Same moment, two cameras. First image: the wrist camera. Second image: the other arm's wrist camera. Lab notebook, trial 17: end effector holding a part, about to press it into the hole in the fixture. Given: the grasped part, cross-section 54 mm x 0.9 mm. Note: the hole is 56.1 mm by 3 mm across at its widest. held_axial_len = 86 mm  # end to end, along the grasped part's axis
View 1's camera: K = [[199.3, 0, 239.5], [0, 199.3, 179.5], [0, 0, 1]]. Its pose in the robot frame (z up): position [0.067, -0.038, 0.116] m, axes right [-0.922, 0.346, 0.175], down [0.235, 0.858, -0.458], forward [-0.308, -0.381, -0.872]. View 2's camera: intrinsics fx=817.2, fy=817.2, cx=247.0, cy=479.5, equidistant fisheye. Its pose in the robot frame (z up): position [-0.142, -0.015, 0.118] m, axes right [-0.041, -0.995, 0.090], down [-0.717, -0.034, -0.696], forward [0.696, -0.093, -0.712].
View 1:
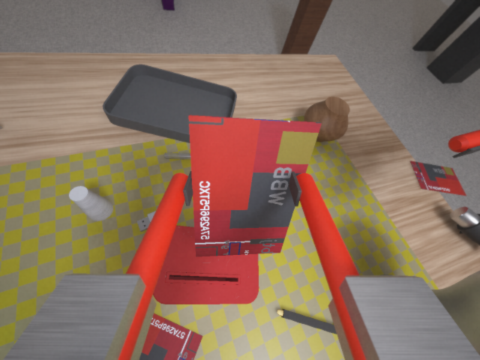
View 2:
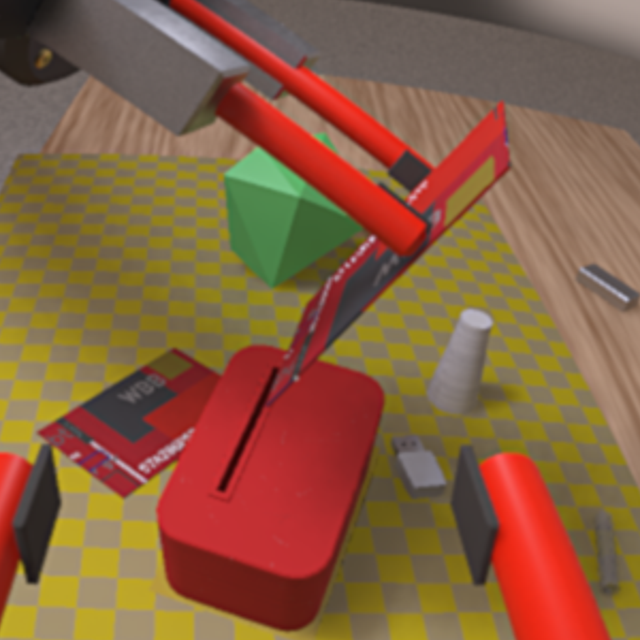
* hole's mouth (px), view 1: [205, 278]
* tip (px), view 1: [239, 254]
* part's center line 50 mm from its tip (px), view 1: [248, 191]
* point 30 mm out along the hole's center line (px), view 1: [215, 277]
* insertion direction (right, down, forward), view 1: [-0.37, 0.43, 0.82]
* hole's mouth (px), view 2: [250, 425]
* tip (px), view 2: [288, 351]
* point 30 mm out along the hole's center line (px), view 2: [253, 367]
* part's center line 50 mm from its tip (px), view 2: [406, 229]
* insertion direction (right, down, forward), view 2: [-0.02, 0.55, 0.84]
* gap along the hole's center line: 51.2 mm
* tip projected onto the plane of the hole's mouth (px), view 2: [279, 456]
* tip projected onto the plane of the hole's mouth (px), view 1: [216, 261]
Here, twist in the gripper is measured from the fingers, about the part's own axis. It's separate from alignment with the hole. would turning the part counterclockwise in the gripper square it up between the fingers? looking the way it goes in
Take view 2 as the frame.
no
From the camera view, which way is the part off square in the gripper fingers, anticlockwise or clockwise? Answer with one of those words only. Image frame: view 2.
anticlockwise
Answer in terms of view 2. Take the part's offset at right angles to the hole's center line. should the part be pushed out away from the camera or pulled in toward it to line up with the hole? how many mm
pushed out away from the camera, 11.8 mm
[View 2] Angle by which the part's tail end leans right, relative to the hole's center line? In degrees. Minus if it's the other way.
+32
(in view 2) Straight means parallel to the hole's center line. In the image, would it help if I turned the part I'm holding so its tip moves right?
Yes
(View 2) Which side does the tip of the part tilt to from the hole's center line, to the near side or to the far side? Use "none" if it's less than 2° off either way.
near side
